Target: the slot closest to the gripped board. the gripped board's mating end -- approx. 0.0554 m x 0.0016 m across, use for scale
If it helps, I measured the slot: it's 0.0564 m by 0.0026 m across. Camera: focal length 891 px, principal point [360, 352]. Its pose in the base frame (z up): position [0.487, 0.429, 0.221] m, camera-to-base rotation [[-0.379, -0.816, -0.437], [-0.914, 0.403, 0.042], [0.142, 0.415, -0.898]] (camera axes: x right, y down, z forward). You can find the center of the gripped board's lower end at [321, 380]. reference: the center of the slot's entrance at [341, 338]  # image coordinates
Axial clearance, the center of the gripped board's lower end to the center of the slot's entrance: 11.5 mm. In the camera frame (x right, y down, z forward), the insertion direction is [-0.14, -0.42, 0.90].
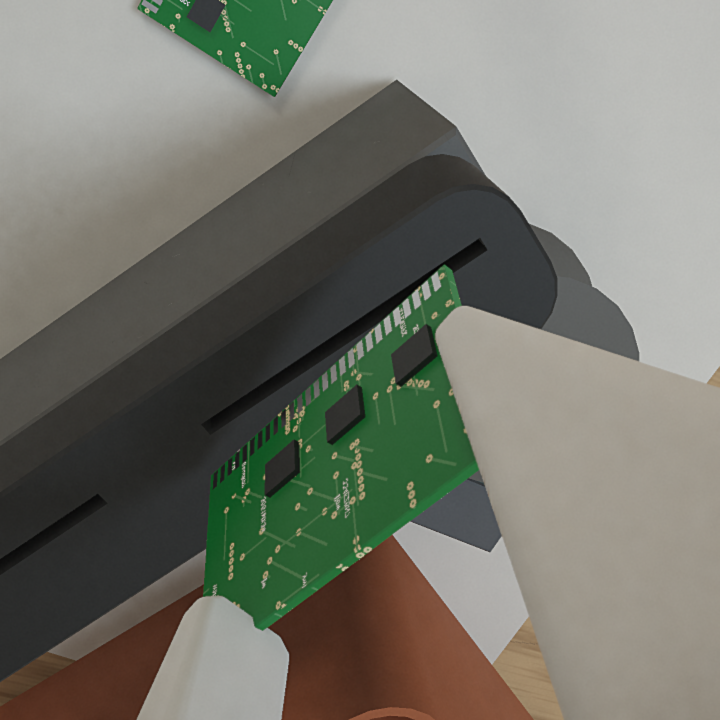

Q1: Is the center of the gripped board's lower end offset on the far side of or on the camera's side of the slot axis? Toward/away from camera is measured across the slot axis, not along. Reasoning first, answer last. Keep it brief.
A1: Leading end at [321, 380], slot at [341, 338]
Gap along the axis ≈ 11.5 mm
Pushed straight in, it lands at [314, 350]
Its miss has a component of 3.9 px away from the camera
Scale that way ≈ 5.42 px/mm
Offset = 3.9 / 5.42 = 0.7 mm
Answer: far side
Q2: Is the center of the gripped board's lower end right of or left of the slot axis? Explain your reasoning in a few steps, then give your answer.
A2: Leading end at [321, 380], slot at [341, 338]
Gap along the axis ≈ 11.5 mm
Pushed straight in, it lands at [314, 350]
Its miss has a component of 29.3 px left
Scale that way ≈ 5.98 px/mm
Offset = 29.3 / 5.98 = 4.9 mm
Answer: left
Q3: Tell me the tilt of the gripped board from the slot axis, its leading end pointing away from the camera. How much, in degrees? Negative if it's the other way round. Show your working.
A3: If it were straight, the gripped board would be seen about 27° from end-on
It's seen about 42° from end-on
Its rear end leans 42 - 27 = 15° away from the camera, so its leading end points towards the camera
Answer: -15
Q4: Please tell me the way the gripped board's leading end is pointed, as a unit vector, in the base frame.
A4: [0.22, -0.16, -0.96]
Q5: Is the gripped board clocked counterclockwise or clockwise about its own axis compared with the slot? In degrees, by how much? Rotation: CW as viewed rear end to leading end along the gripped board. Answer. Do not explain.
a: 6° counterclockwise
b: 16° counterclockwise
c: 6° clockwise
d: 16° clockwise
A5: b
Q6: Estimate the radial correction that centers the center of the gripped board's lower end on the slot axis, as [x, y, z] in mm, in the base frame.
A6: [-0.1, -5.0, 0.0]
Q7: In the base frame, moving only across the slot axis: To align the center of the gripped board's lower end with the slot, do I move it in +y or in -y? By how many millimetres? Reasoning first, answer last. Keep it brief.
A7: Move right ≈ 4.9 mm, along [-0.17, -0.99, 0.00]
Move away from the camera ≈ -0.7 mm, along [-0.99, 0.17, 0.00]
y: 4.9 × -0.99 + -0.7 × 0.17 = -5.0 mm
Answer: 5.0 mm -y
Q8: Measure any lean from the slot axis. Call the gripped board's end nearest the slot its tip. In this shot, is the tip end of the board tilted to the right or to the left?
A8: It's tilted to the right.
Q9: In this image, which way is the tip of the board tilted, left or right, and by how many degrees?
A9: Right, 7 degrees
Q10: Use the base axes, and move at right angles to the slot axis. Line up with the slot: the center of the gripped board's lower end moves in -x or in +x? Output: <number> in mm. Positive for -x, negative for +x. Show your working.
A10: Move right ≈ 4.9 mm, along [-0.17, -0.99, 0.00]
Move away from the camera ≈ -0.7 mm, along [-0.99, 0.17, 0.00]
x: 4.9 × -0.17 + -0.7 × -0.99 = -0.1 mm
Answer: +0.1
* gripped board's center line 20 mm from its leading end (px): [327, 477]
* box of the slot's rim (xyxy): [200, 237, 487, 435]
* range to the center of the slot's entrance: 14.9 cm
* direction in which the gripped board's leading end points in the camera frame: [-0.08, -0.64, 0.76]
